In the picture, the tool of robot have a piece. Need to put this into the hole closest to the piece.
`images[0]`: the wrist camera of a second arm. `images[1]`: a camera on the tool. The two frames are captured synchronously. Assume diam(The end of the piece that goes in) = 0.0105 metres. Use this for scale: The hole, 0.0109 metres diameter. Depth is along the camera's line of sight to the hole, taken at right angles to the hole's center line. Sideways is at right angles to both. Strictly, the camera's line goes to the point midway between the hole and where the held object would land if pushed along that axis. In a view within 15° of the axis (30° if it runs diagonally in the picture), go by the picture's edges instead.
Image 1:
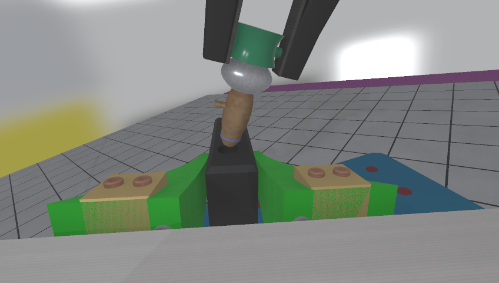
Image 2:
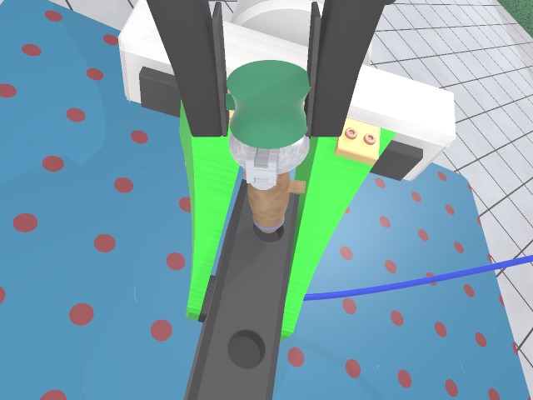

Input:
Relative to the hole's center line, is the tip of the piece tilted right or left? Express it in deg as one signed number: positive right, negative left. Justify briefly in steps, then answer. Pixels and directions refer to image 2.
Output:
Tip at (268, 226)
50 mm back along its center line: (269, 98)
If it were straight, that would be at (316, 122)
The difference has a component of 53.8 px left
At about 3.92 px/mm, that's 53.8 / 3.92 = 13.7 mm
Its tail end leans asin(13.7 / 50) = 16° that way, so its tip points right
=> 16

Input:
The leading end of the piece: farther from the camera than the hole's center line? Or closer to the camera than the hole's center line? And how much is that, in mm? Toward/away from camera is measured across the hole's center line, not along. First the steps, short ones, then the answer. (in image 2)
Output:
Image 2: tip at (268, 226), hole at (268, 228)
Image 1: tip at (228, 143), hole at (228, 148)
Let g be the gap along the axis, d the offset away from image 2's camera, and s the offset to the right in image 2
s ≈ -0.2 mm
In image 2 it looks 0.5 mm out along the axis: 0.56 g + 0.83 d = 0.5
In image 1 it looks 2.7 mm out along the axis: 0.91 g - 0.4 d + 0.09 s = 2.7
Solving: g = 2.5 mm, d = -1.1 mm
=> Closer, 1.1 mm

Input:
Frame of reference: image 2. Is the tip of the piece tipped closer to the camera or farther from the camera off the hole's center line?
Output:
Closer
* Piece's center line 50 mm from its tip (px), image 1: (255, 41)
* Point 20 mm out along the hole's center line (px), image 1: (226, 110)
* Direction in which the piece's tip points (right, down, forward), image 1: [-0.26, 0.86, 0.45]
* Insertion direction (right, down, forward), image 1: [0.00, 0.93, 0.36]
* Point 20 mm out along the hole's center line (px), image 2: (283, 195)
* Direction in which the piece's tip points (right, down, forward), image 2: [0.00, 0.71, 0.70]
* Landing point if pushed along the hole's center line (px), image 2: (266, 230)
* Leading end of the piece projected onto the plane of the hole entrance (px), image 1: (228, 148)
